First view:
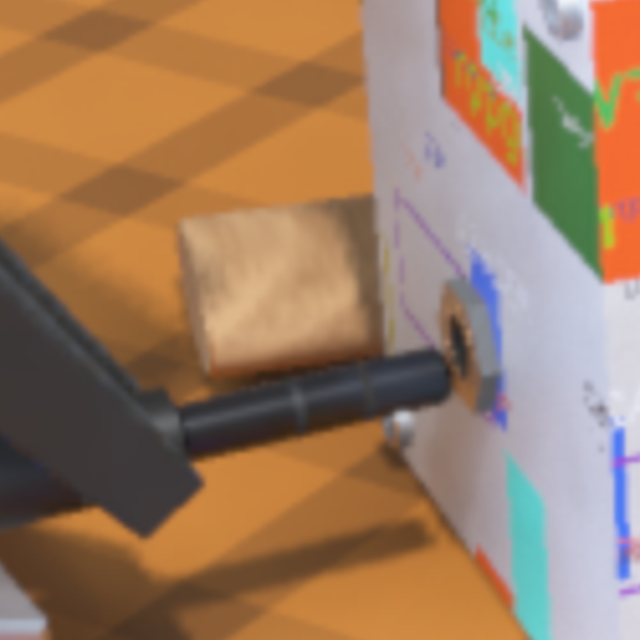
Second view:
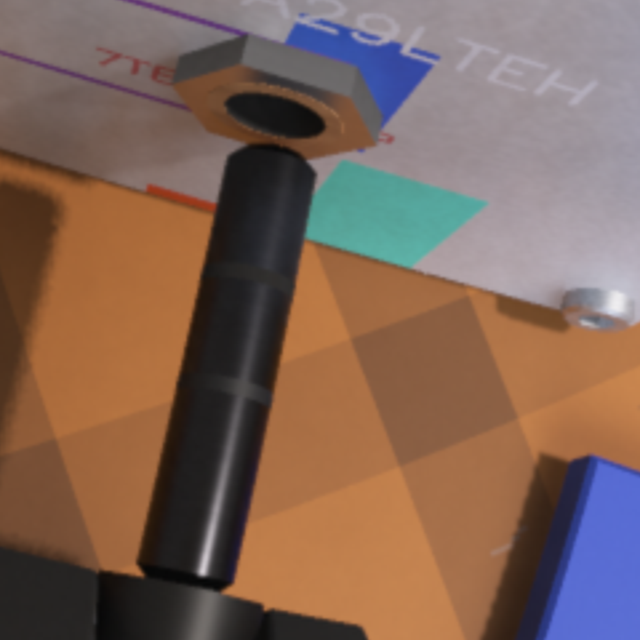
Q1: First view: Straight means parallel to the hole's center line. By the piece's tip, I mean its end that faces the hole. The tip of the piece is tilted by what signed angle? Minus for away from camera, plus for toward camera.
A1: -2.0°

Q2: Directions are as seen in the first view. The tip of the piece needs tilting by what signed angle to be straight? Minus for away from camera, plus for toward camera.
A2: +2.0°

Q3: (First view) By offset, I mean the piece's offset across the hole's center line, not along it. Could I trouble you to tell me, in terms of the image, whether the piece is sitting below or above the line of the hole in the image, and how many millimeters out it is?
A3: Below, 2.4 mm
